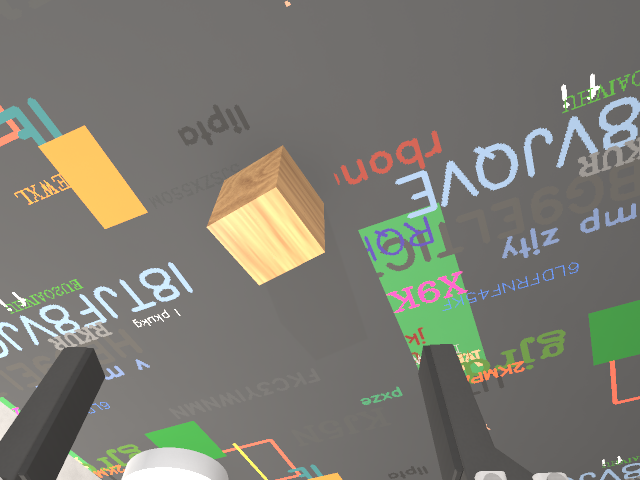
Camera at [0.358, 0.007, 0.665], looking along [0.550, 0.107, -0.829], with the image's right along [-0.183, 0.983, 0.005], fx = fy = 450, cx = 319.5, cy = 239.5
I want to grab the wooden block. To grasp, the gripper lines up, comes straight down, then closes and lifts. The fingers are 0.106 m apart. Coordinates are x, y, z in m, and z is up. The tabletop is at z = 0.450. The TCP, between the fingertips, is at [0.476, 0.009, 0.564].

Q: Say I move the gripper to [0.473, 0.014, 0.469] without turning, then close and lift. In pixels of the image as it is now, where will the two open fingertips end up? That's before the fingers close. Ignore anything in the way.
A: [185, 211] and [395, 210]

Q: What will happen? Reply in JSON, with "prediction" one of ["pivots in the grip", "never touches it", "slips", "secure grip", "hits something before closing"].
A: {"prediction": "secure grip"}
